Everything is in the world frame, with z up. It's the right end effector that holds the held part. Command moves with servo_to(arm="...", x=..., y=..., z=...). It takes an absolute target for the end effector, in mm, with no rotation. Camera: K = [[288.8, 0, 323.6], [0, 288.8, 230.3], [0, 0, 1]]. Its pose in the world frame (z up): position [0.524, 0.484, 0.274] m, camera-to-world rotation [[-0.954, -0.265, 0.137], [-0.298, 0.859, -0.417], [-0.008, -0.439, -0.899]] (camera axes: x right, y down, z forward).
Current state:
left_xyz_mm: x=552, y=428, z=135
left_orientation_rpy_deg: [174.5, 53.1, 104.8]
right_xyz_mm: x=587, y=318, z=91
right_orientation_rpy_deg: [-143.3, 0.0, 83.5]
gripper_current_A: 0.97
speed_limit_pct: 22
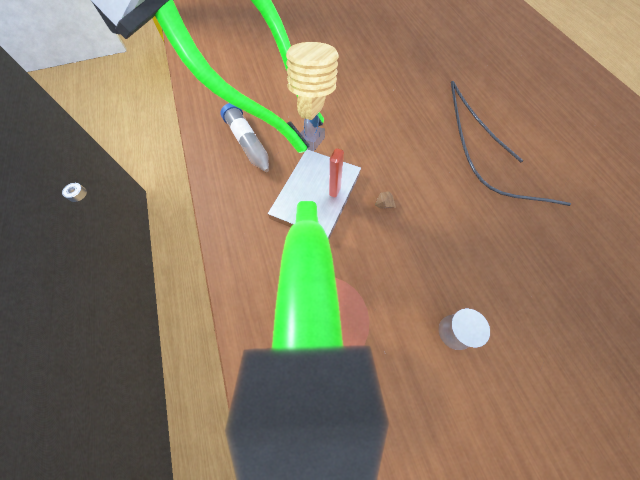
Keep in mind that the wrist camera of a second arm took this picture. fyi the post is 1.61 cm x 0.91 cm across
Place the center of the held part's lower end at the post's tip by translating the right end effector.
servo_to(arm="right", x=565, y=312, z=77)

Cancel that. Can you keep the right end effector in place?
servo_to(arm="right", x=587, y=318, z=91)
